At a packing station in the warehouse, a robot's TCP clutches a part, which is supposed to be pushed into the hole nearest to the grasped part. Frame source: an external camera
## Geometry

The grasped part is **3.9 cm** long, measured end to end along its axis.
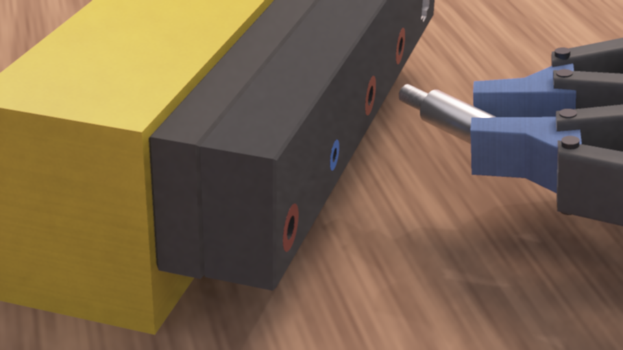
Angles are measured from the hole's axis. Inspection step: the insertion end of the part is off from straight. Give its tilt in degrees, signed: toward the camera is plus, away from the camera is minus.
-25.6°
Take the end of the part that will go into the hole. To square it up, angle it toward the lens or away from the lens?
Toward the lens
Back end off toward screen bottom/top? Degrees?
Toward screen bottom, 13.9°
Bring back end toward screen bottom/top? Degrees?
Toward screen top, 13.9°
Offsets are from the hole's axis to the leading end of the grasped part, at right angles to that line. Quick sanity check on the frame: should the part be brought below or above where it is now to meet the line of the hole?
Below
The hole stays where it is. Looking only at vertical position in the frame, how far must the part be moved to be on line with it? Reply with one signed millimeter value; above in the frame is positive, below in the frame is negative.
-2.5 mm
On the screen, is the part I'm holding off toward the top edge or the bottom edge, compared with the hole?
top
